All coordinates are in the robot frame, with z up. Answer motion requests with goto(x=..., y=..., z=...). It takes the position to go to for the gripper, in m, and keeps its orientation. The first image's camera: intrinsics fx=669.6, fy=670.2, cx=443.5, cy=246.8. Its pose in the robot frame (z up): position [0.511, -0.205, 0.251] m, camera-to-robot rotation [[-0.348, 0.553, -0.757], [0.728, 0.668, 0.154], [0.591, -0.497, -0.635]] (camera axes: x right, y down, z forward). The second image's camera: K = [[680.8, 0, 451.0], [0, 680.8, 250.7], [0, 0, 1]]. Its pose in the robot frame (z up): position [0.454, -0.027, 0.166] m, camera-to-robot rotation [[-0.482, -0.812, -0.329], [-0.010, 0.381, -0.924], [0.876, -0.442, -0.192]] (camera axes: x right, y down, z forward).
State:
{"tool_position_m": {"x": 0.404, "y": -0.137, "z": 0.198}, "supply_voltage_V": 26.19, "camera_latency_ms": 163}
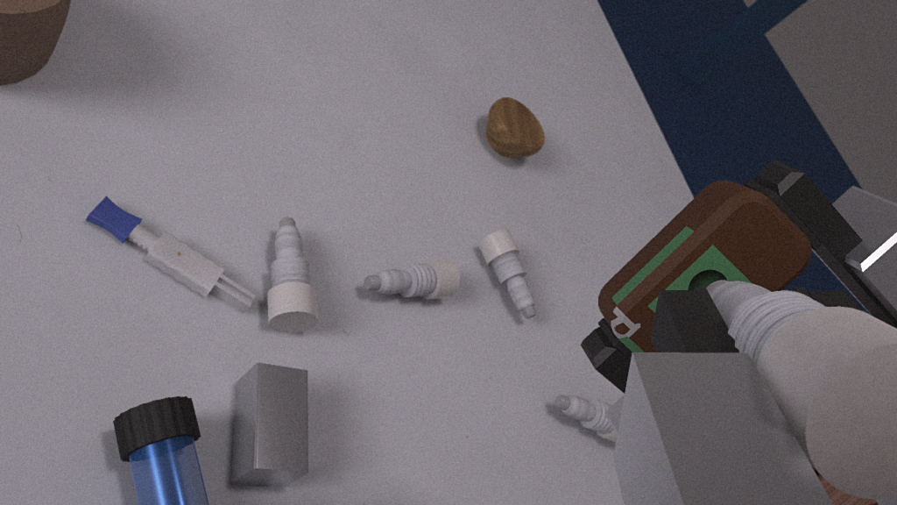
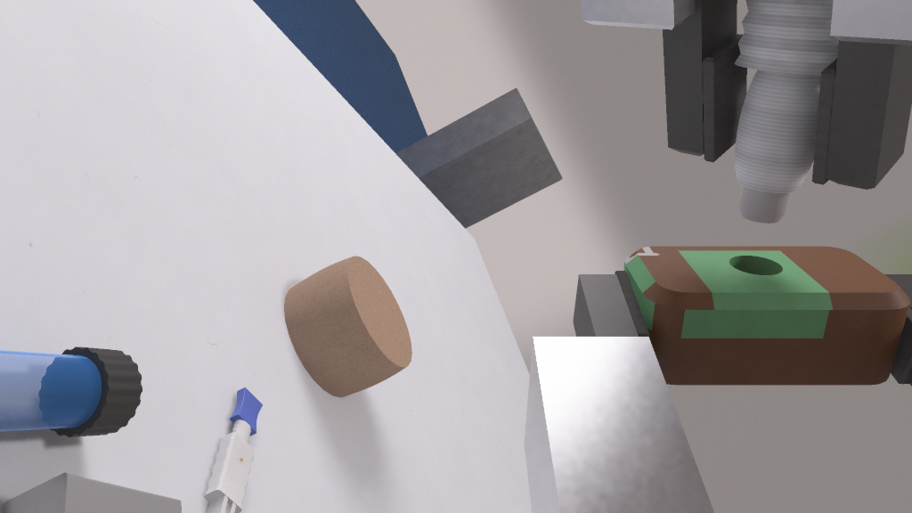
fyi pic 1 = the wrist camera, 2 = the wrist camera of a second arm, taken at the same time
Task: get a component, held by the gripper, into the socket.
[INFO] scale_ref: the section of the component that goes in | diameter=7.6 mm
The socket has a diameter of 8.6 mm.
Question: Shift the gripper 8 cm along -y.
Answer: goto(x=0.404, y=-0.217, z=0.198)
